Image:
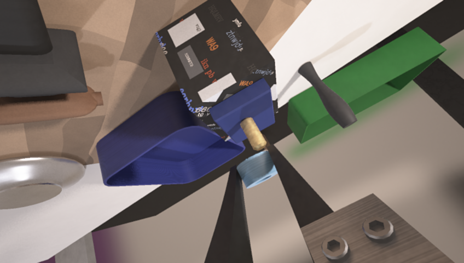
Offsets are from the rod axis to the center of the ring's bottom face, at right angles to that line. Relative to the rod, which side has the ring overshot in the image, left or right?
Left

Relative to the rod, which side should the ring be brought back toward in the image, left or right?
Right

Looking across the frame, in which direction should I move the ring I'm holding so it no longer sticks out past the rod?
To the right.
